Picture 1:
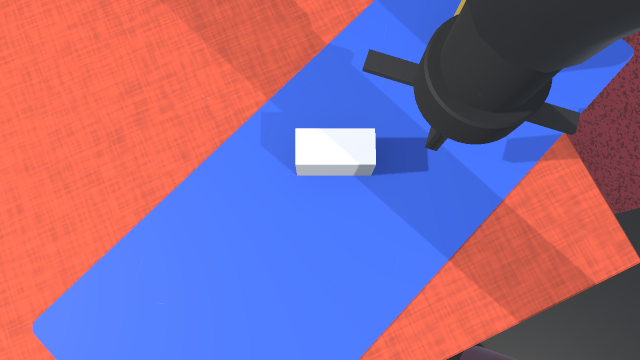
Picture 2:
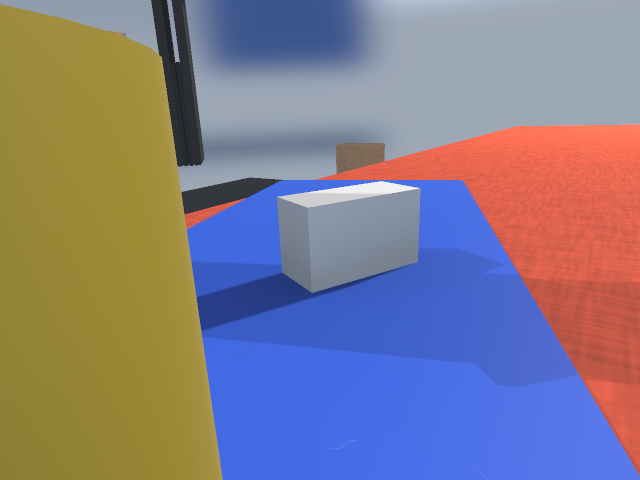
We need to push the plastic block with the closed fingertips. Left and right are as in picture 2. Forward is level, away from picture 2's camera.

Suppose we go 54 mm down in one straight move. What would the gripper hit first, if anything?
Nothing
